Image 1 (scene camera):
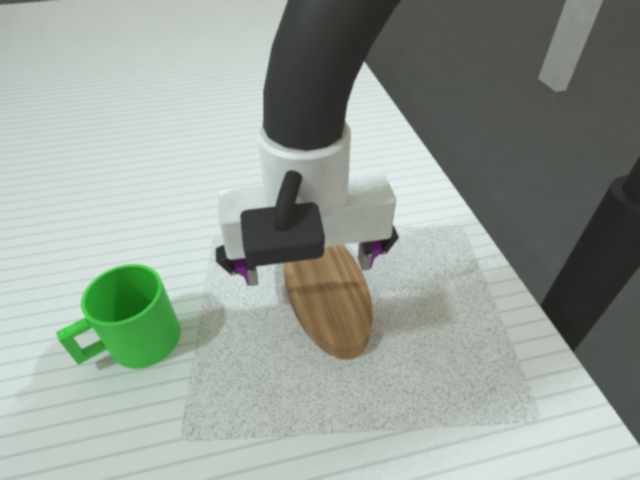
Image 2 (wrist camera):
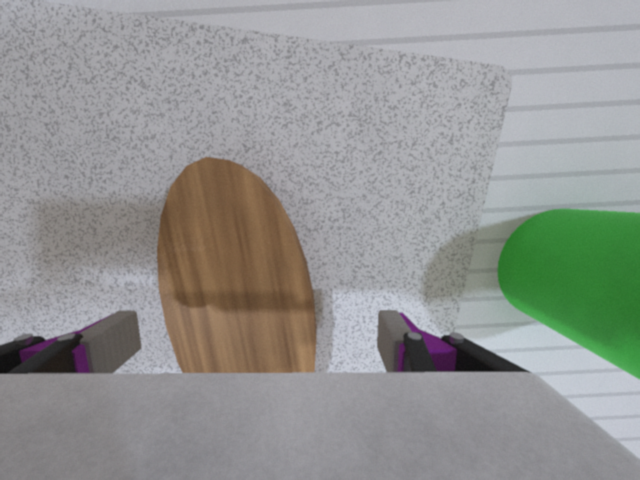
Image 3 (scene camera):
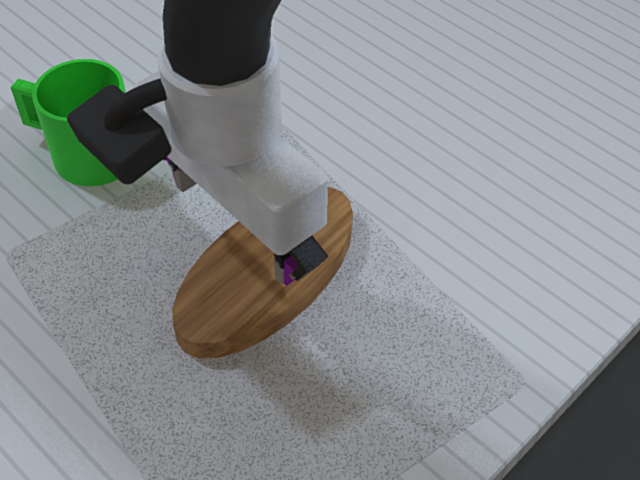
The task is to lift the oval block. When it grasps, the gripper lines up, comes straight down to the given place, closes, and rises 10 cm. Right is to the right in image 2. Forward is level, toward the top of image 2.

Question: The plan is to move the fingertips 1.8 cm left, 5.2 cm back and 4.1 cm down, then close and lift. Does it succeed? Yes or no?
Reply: Yes

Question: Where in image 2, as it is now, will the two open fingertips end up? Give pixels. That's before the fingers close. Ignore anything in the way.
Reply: (165, 369) and (331, 369)

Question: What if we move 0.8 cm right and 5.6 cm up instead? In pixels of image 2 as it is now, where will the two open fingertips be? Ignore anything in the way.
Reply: (13, 451) and (463, 449)

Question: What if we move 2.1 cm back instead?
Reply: (145, 370) and (375, 370)

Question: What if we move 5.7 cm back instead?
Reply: (154, 436) and (372, 434)

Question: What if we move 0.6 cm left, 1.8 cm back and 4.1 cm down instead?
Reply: (179, 323) and (352, 322)

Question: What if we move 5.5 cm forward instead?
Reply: (123, 208) and (382, 208)

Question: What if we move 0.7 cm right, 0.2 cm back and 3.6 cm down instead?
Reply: (194, 302) and (375, 301)
